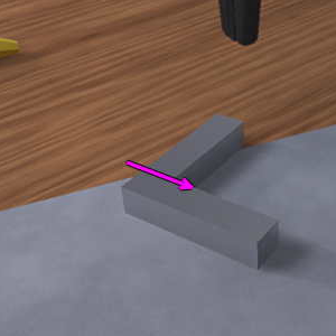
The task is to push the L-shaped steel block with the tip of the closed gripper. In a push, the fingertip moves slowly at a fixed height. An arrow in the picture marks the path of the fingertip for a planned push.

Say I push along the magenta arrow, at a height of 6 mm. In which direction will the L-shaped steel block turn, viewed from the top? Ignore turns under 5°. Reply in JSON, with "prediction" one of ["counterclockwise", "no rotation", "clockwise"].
{"prediction": "no rotation"}
